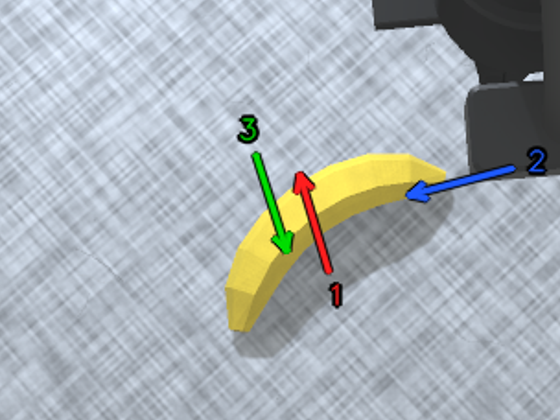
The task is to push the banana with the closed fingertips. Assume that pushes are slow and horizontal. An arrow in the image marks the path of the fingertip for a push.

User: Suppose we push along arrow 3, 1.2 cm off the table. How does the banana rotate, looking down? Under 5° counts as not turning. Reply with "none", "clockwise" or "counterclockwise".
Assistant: counterclockwise
